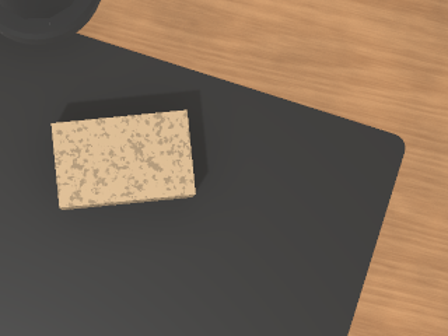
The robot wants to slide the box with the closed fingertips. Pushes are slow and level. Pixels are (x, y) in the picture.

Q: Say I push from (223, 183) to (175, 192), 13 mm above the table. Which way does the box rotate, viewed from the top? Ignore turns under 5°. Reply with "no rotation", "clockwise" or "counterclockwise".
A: clockwise
